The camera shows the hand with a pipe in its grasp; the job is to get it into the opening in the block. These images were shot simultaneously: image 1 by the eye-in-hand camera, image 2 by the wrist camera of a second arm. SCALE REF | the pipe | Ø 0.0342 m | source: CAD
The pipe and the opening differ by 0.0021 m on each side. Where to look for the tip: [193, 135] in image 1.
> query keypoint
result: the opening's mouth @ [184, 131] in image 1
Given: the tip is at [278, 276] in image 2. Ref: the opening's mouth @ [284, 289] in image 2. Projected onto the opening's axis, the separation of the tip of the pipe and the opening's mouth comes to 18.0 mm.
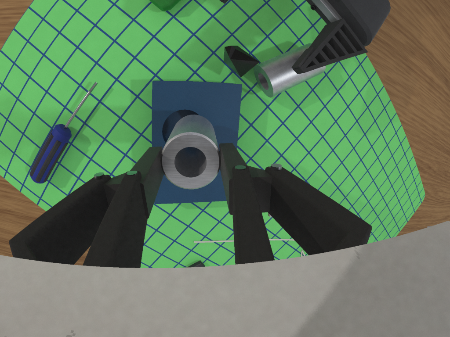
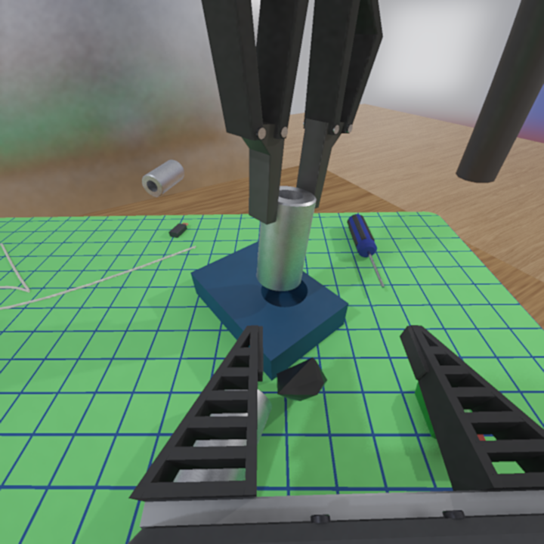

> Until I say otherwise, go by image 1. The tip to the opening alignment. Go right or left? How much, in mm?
left, 6.1 mm
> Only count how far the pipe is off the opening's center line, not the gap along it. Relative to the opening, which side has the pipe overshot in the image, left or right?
Right
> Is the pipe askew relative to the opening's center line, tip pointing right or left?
right
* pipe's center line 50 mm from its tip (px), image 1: [191, 154]
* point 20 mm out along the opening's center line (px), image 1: [186, 136]
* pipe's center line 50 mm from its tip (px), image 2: [286, 215]
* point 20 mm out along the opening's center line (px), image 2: [284, 271]
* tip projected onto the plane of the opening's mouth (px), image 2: [278, 293]
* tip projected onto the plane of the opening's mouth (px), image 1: [191, 130]
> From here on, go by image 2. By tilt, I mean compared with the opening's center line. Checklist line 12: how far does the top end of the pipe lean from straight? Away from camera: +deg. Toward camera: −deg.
6°
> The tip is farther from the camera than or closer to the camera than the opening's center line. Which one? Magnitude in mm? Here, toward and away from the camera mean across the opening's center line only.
closer, 4.3 mm
